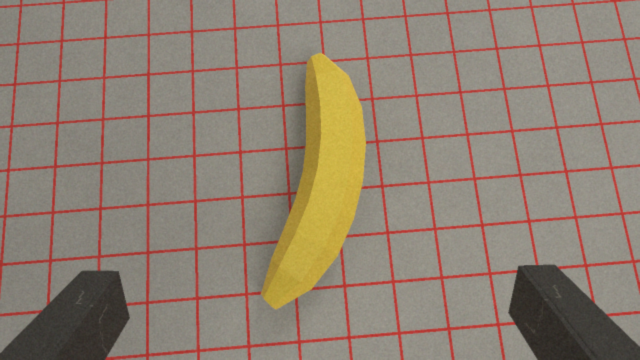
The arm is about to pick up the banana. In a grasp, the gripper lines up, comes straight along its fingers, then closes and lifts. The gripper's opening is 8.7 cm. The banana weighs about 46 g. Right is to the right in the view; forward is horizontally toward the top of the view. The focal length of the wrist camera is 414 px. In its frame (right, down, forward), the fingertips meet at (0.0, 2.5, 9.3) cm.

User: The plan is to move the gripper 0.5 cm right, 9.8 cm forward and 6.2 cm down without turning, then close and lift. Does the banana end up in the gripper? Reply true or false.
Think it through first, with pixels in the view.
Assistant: Open fingertips: (227, 44) and (434, 42)
Their height above the table: 4.1 cm
Way in: clear.
Between the pads: nothing. They close 2.4 cm to the side of it.
Answer: false
